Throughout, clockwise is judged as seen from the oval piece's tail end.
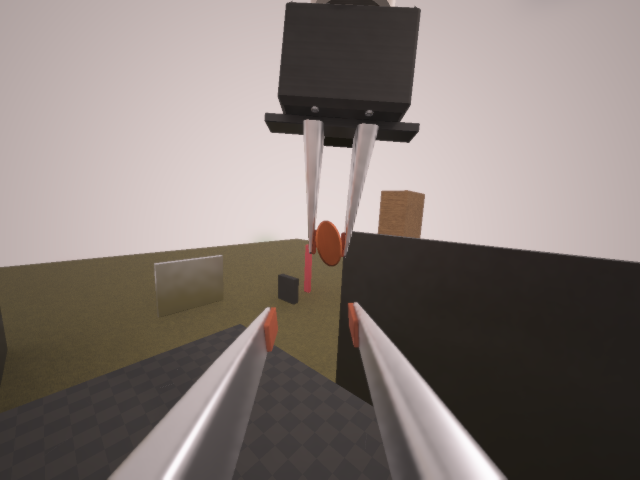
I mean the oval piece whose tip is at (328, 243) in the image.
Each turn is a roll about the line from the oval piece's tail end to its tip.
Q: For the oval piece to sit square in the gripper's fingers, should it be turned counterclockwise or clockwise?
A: Counterclockwise
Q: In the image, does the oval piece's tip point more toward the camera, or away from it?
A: Toward
